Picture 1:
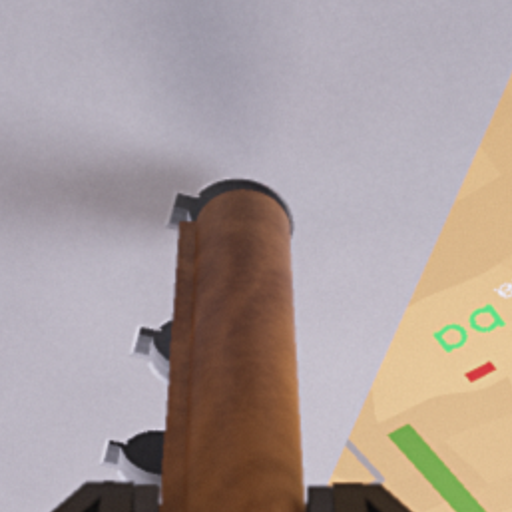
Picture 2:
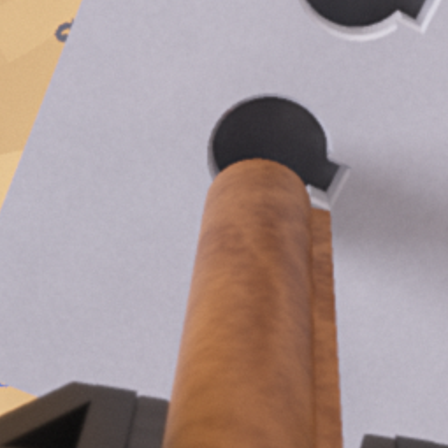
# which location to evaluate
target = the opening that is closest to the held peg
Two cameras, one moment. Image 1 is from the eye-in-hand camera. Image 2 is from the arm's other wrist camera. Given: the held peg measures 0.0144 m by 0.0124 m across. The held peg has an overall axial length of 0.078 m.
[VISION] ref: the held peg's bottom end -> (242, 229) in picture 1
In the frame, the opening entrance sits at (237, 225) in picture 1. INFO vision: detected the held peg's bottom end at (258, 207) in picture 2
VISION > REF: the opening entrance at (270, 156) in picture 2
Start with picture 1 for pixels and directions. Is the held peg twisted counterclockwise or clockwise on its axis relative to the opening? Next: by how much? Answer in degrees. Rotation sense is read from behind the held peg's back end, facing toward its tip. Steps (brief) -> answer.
Across its tip, its midline runs from (192, 229) to (291, 229)
Matched to the opening, that would run from (194, 218) to (289, 241)
So it's rolled about 15° counterclockwise
Final answer: 15 degrees counterclockwise
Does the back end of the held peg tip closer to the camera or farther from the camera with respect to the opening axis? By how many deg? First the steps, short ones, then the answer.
If it were straight, the held peg would be seen about 34° from end-on
It's seen about 30° from end-on
Its back end leans 34 - 30 = 4° closer to the camera, so its tip points farther from the camera
Final answer: 4 degrees closer
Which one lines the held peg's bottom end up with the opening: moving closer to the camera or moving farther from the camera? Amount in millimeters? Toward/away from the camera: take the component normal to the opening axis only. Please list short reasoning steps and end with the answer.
Picture 1: tip at (242, 229), opening at (237, 225)
Picture 2: tip at (258, 207), opening at (270, 156)
Let g be the gap along the axis, d the offset away from picture 1's camera, and s the offset to the right in picture 1
s ≈ 0.7 mm
In picture 1 it looks 0.5 mm out along the axis: 0.55 g + 0.83 d = 0.5
In picture 2 it looks 5.7 mm out along the axis: 0.29 g - 0.92 d - 0.27 s = 5.7
Solving: g = 7.2 mm, d = -4.1 mm
Final answer: 4.1 mm farther
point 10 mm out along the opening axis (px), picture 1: (235, 268)
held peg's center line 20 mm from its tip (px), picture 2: (252, 285)
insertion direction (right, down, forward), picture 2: [-0.04, -0.48, 0.88]
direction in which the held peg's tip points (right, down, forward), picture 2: [0.00, -0.53, 0.85]
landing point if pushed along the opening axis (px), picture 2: (257, 188)
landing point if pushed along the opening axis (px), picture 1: (243, 199)
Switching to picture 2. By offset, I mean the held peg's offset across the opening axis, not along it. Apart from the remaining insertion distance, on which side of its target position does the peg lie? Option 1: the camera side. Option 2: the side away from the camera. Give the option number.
2
